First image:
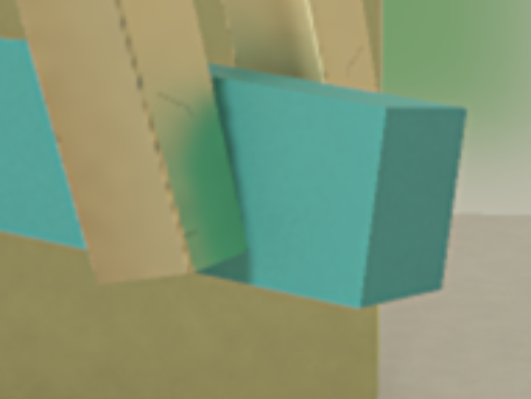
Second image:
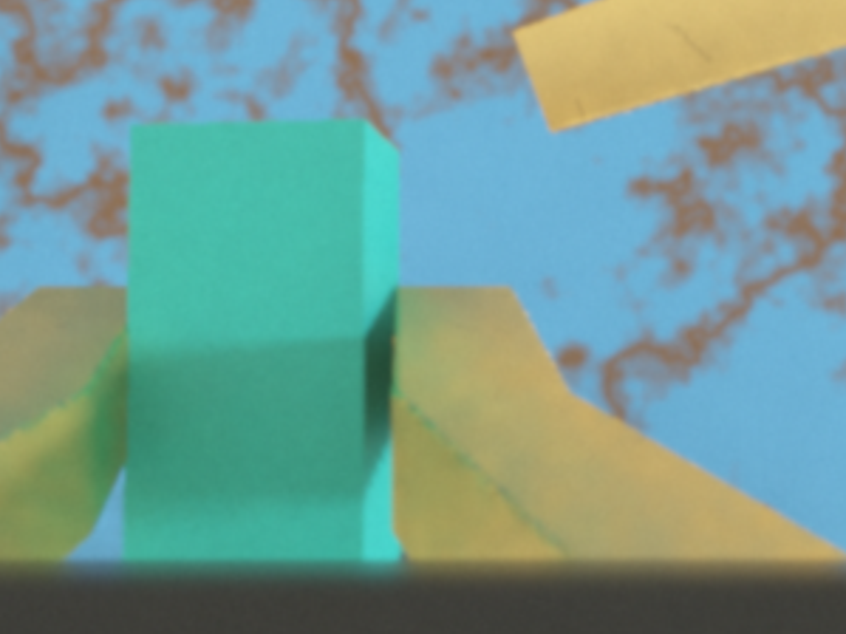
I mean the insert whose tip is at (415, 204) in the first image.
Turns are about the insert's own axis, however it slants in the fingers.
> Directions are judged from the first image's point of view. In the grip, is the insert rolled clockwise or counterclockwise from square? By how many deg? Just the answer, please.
Clockwise, 8.1°
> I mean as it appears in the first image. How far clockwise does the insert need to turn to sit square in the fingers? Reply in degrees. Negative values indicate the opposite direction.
-8.1
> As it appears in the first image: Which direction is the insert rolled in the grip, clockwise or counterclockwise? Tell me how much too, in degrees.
Clockwise, 8.1°
